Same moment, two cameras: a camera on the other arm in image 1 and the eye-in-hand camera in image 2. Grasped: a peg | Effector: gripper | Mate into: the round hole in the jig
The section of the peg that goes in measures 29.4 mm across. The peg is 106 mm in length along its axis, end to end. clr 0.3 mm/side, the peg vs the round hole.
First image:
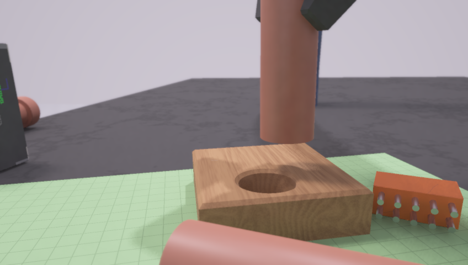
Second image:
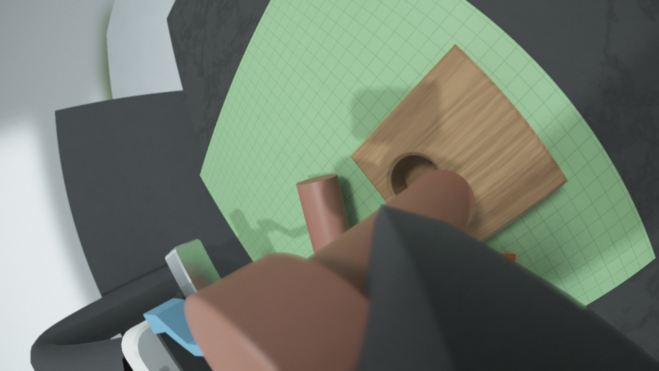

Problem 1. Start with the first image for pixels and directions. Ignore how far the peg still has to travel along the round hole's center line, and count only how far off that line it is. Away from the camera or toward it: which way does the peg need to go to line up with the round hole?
toward
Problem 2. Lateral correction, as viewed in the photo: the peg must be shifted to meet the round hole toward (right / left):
Left
